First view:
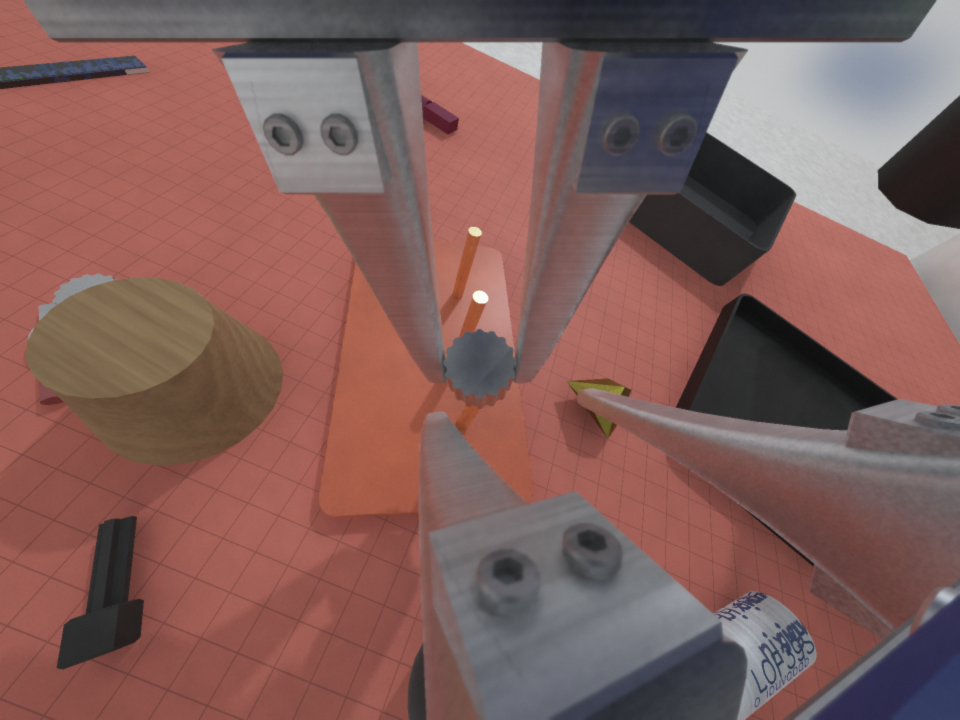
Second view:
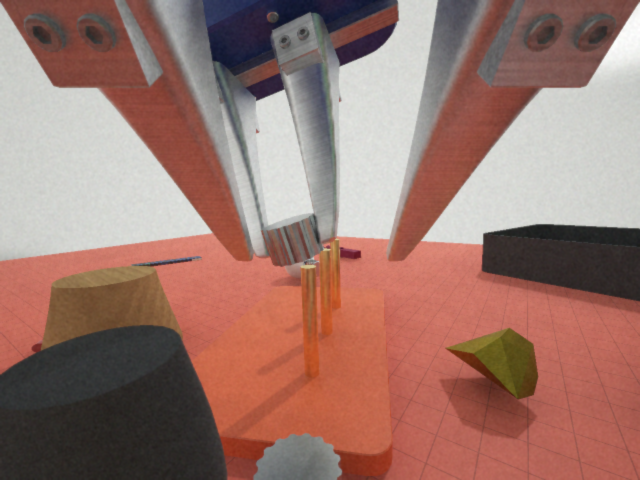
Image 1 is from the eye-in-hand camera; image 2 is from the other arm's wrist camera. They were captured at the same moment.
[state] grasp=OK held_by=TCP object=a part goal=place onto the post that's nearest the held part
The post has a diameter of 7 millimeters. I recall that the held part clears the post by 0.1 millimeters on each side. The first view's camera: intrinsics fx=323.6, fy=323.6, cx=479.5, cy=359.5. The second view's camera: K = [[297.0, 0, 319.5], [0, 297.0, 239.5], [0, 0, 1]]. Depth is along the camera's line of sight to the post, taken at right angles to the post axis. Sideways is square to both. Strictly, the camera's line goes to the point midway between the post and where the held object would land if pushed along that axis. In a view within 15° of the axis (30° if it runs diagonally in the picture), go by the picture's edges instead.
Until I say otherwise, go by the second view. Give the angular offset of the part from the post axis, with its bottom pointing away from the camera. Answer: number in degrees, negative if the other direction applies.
4

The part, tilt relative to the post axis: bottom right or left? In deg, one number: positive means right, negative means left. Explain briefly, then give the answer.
Bottom at (298, 255)
10 mm back along its center line: (291, 235)
If it were straight, that would be at (297, 233)
The difference has a component of 6.1 px left
At about 2.24 px/mm, that's 6.1 / 2.24 = 2.7 mm
Its top leans asin(2.7 / 10) = 16° that way, so its bottom points right
Answer: 16
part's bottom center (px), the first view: (480, 377)
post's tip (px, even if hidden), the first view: (487, 383)
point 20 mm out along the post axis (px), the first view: (503, 359)
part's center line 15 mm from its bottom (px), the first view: (480, 363)
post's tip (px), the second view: (308, 266)
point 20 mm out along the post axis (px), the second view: (306, 222)
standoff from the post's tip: 4.9 mm
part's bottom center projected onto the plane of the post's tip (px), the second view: (299, 266)
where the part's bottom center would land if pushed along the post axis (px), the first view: (477, 382)
